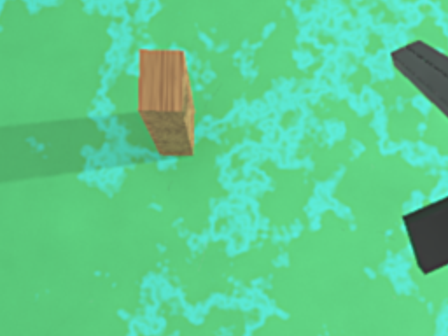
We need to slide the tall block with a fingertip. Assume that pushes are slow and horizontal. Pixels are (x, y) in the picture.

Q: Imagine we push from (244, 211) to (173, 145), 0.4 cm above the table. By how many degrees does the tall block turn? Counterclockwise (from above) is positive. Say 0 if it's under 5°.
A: -12
